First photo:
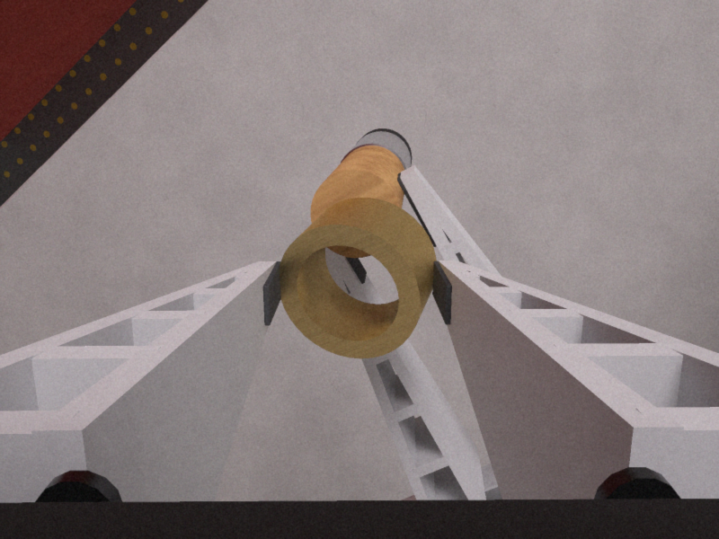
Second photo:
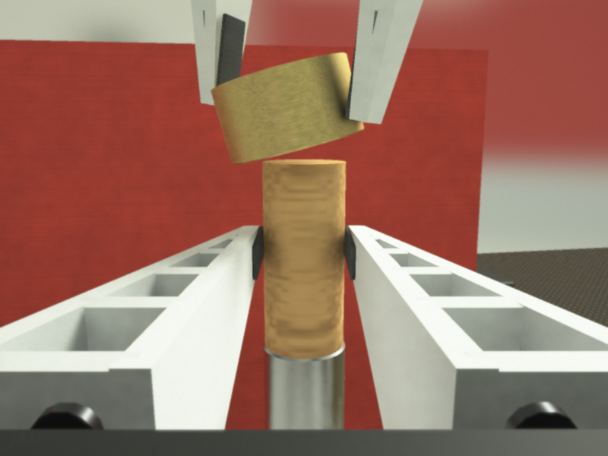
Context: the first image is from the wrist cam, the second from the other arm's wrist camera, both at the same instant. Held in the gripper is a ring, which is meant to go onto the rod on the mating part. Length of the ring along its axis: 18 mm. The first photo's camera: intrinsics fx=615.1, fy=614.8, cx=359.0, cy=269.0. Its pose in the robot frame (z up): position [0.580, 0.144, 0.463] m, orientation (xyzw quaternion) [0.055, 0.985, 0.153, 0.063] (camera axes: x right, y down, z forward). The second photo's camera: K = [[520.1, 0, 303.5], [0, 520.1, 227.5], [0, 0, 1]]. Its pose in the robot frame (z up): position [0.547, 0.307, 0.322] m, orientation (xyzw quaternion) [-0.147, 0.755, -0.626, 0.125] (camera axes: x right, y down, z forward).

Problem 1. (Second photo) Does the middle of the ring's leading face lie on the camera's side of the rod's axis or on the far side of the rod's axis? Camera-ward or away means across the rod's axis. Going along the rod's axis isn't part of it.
Camera's side

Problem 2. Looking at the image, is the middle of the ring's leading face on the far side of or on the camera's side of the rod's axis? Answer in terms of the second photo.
Camera's side

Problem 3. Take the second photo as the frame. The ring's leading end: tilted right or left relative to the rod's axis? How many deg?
15° right

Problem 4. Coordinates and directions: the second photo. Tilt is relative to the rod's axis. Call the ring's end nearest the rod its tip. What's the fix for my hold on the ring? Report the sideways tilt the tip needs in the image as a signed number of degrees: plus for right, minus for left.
-15°

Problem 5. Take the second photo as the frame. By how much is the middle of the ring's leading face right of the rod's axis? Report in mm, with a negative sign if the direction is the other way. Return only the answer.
-1.6

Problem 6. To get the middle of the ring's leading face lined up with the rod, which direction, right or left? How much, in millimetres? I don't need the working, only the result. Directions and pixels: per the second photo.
1.6 mm right
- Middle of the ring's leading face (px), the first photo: [370, 261]
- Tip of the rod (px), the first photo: [354, 214]
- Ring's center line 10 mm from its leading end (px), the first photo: [357, 279]
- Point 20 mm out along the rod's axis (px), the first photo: [344, 235]
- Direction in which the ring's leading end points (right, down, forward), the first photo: [0.31, -0.43, 0.85]
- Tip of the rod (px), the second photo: [303, 161]
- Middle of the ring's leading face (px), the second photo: [297, 146]
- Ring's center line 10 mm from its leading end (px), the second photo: [287, 106]
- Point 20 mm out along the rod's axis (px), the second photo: [303, 85]
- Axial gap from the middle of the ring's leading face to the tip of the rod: 4.3 mm
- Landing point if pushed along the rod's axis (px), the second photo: [297, 164]
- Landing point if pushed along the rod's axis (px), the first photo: [371, 256]

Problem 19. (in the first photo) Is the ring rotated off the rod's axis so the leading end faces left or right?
Right

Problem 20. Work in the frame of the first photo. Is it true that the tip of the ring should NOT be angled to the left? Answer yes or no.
no
